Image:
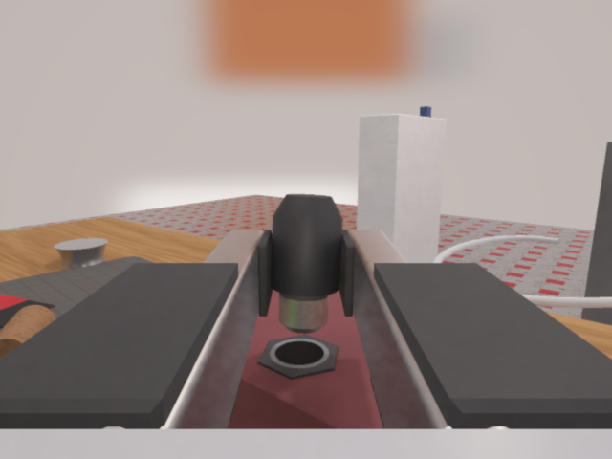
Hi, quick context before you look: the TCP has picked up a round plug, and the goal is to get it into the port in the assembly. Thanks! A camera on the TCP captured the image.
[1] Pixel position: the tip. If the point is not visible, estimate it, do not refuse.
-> [302, 326]
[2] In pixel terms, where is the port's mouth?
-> [299, 352]
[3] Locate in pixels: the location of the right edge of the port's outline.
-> [324, 352]
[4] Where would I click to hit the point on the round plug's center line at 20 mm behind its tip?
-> [305, 268]
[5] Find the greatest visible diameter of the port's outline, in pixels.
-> 49 px
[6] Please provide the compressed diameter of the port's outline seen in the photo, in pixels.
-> 24 px
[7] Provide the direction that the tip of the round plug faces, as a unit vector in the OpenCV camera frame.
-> [-0.05, 0.99, 0.14]
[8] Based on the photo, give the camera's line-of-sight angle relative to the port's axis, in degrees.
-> 62°
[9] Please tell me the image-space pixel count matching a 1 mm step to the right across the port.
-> 2.9
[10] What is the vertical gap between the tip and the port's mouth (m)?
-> 0.0096 m
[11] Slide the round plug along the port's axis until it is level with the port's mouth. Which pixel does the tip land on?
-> [302, 353]
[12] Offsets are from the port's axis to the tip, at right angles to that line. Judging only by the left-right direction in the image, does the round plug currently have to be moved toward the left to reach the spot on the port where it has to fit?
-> Yes
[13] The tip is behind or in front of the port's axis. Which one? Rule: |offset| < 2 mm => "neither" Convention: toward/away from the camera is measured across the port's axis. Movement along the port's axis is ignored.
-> neither
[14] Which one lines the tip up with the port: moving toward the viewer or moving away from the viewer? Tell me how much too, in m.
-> away, 0.0003 m
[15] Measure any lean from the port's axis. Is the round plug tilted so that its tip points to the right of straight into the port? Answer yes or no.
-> no
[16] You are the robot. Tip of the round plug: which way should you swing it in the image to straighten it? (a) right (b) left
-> a
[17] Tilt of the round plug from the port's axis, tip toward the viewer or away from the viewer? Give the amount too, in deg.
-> toward, 4°
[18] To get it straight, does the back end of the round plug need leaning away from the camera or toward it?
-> Toward the camera
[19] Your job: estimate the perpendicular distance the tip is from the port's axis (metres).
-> 0.0012 m
